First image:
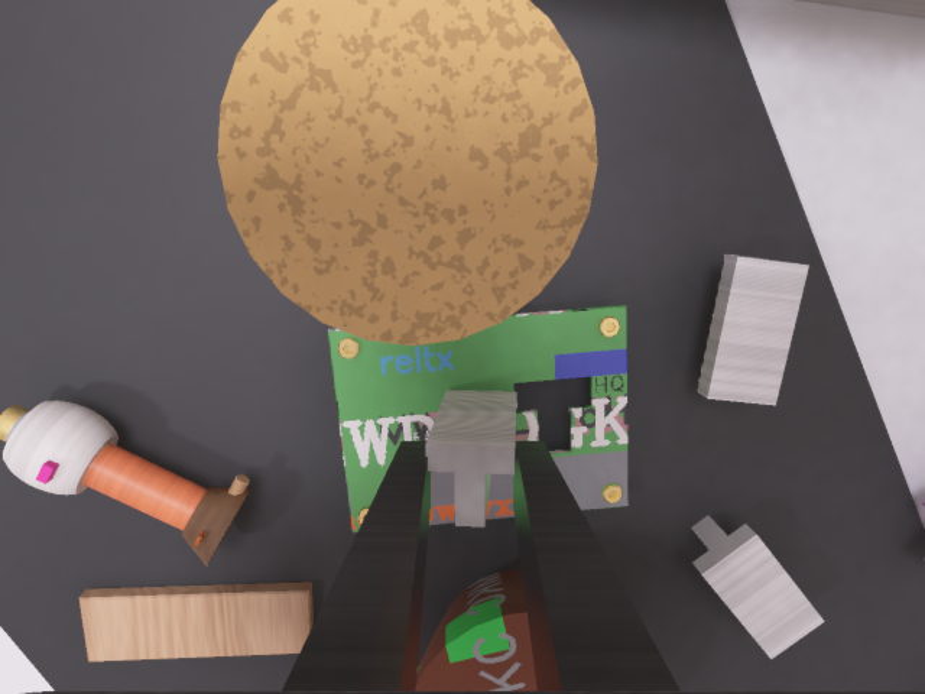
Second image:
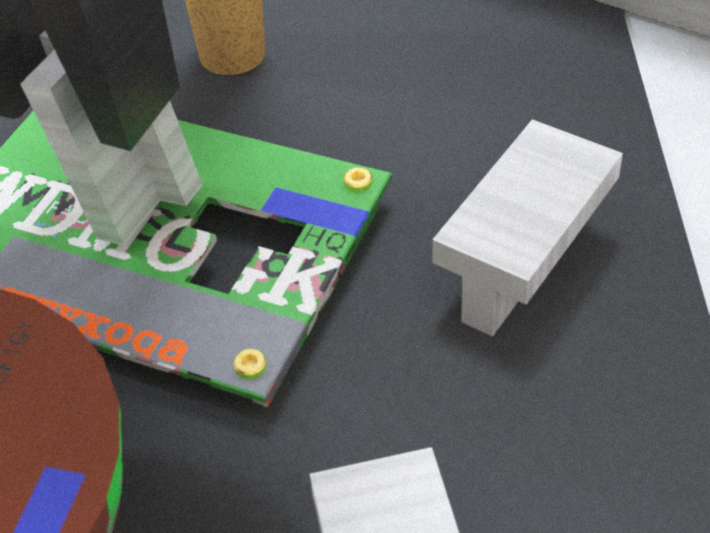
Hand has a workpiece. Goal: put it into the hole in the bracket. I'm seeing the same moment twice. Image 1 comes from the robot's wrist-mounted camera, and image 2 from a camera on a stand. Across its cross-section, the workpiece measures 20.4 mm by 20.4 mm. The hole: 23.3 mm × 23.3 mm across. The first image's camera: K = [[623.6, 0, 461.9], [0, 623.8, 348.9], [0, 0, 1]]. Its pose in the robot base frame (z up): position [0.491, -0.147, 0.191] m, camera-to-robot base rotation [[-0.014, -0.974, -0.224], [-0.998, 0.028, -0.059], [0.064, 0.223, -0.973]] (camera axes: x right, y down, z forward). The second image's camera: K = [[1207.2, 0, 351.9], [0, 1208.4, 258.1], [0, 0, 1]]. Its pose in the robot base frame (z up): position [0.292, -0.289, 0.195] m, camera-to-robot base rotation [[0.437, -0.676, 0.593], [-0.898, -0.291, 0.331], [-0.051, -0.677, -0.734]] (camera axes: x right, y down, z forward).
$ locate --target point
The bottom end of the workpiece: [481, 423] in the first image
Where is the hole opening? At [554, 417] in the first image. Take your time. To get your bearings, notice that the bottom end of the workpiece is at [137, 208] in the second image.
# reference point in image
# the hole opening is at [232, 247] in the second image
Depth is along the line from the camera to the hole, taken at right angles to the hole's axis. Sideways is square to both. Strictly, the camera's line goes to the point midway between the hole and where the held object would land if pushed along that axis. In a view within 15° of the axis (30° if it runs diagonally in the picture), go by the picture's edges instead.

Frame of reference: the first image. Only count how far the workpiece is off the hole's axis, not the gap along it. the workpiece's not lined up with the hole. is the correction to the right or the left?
to the right
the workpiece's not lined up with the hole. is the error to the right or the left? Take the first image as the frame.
to the left
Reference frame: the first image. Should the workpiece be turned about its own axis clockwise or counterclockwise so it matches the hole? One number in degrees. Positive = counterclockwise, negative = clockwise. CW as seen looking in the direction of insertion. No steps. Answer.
4
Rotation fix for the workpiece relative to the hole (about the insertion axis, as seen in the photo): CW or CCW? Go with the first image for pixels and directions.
CCW
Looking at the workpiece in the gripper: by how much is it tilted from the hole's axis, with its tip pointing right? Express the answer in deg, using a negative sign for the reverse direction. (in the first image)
9
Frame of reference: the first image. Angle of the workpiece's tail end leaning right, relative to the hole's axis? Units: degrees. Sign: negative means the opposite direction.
-9
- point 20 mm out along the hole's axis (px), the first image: [569, 441]
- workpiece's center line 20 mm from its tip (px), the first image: [476, 451]
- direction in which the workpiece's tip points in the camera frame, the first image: [0.09, -0.25, 0.96]
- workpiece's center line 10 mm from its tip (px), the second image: [121, 173]
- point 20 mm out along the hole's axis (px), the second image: [219, 176]
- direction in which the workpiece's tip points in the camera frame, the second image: [0.20, 0.70, 0.69]
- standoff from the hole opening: 2.8 mm
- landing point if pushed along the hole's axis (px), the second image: [140, 218]
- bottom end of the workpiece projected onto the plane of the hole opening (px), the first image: [480, 420]
